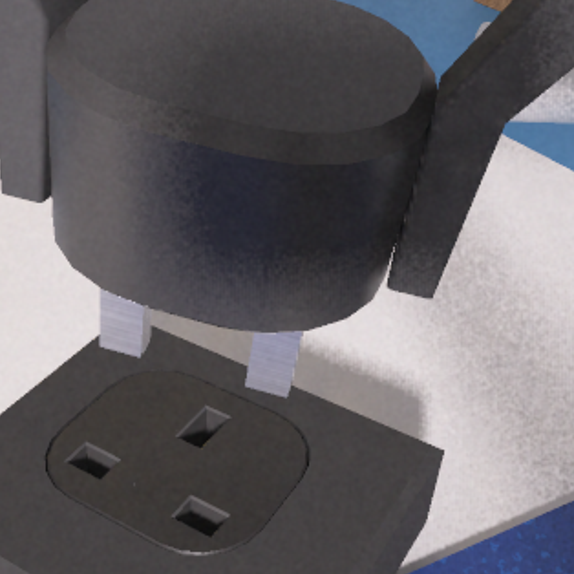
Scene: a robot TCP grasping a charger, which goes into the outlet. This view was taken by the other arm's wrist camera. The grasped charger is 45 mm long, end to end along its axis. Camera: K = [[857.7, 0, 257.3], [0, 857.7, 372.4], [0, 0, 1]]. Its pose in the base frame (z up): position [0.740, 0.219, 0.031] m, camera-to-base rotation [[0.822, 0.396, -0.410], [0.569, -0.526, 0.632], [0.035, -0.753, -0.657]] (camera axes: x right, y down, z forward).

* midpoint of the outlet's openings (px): (179, 452)
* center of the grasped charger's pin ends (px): (214, 325)
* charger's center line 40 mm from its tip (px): (245, 80)
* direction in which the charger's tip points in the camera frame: [-0.13, 0.70, 0.70]
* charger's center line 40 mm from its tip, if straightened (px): (215, 69)
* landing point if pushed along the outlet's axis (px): (214, 441)

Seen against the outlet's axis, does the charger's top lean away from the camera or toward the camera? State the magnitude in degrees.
toward, 4 degrees

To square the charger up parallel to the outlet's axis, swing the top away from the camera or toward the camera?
away

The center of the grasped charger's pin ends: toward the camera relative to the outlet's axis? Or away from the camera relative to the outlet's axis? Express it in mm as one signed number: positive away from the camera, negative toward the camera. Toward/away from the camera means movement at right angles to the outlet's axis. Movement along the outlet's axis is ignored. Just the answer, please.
2

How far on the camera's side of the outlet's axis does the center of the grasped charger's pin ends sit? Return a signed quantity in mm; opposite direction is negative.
-2

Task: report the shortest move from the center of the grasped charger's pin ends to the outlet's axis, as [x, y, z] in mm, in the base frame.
[-3.4, -5.6, 0.0]

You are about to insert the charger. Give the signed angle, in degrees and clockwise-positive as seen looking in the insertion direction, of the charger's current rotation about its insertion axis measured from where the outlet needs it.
-18°

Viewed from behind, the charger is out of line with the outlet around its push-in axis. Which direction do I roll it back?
Clockwise
